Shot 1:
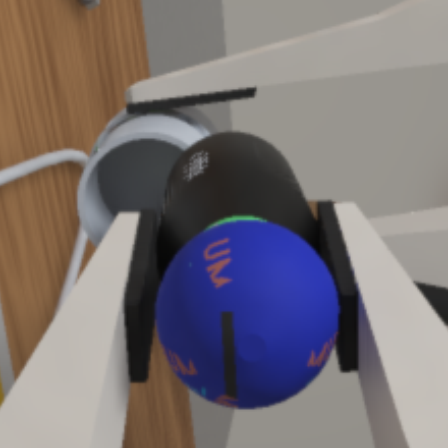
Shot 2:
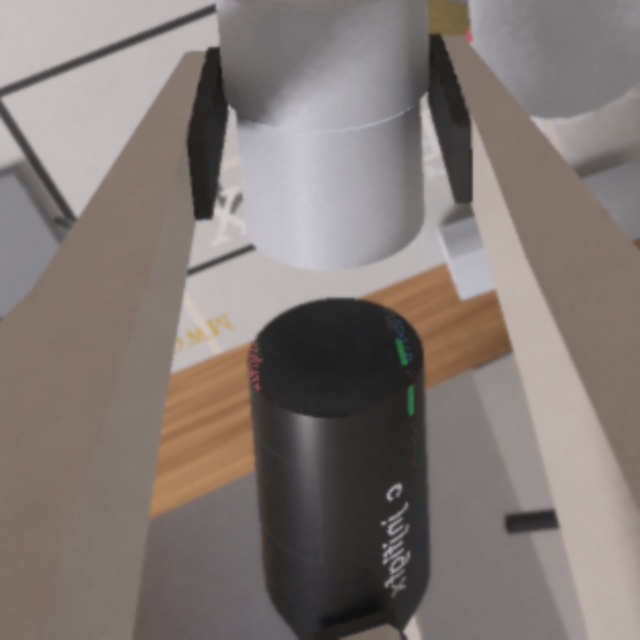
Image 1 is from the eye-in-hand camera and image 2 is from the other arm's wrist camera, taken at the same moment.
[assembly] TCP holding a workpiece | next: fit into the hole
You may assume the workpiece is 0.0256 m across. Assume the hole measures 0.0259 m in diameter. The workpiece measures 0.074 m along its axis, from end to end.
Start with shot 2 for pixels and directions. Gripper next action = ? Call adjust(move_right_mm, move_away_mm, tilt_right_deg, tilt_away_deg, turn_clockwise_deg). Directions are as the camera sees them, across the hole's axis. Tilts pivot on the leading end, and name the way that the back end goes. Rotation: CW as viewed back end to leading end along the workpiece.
adjust(1.2, 17.4, 0, 2, 0)
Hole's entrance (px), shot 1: (147, 201)
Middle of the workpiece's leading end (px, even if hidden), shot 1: (231, 196)
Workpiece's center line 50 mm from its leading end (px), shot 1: (242, 280)
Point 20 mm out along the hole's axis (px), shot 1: (138, 228)
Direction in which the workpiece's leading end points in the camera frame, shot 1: [-0.05, -0.09, 1.00]
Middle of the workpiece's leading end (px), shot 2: (335, 349)
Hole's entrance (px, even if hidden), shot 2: (335, 215)
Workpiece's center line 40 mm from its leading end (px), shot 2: (348, 578)
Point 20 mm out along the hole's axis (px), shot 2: (341, 323)
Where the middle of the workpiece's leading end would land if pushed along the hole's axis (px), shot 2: (331, 283)
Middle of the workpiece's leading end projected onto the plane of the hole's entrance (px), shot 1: (231, 183)
